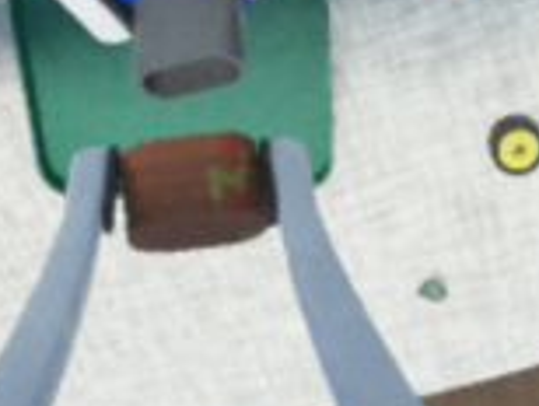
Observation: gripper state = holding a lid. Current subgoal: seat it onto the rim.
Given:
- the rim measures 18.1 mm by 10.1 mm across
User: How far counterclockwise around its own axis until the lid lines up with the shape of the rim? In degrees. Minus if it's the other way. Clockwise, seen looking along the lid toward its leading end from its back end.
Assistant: +20.2
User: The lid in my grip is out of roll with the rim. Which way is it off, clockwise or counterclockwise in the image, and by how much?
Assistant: Clockwise, by 20.2°.
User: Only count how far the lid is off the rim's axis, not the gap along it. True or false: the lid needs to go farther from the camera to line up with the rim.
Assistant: False
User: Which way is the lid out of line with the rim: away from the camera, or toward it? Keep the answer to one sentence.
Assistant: It is out of line away from the camera.
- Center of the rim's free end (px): [191, 77]
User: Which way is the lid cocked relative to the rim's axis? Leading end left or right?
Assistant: Left
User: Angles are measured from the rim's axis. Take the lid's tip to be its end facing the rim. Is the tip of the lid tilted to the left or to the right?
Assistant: The tip is tilted to the left.
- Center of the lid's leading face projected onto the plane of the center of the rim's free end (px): [185, 94]
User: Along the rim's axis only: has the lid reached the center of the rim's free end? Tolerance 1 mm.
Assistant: No
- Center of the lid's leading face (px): [188, 154]
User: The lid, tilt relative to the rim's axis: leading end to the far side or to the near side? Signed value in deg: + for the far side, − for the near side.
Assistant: +0.4
